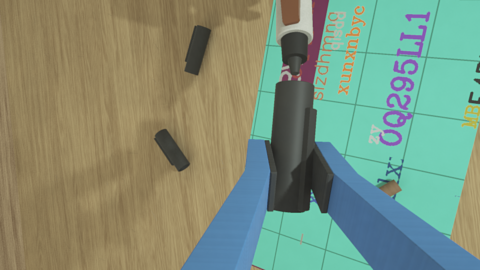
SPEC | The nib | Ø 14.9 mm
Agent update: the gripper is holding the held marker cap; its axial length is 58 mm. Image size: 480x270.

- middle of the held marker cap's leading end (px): [294, 85]
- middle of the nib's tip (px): [294, 73]
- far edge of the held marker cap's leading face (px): [295, 89]
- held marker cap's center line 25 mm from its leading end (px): [290, 137]
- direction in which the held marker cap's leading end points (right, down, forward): [0.09, -0.99, 0.06]
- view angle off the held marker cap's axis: 76°
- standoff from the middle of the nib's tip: 13.4 mm
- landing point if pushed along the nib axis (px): [294, 59]
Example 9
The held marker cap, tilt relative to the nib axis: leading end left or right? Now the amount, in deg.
5° right
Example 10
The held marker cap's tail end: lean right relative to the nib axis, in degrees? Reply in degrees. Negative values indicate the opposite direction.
-5
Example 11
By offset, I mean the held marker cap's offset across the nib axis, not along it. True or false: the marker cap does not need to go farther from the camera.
False
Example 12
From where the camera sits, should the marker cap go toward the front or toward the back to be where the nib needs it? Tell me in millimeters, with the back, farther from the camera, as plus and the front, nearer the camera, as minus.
+14.8 mm
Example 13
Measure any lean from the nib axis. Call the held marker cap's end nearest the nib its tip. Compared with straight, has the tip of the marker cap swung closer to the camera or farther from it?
closer
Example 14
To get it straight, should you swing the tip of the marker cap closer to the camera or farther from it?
farther
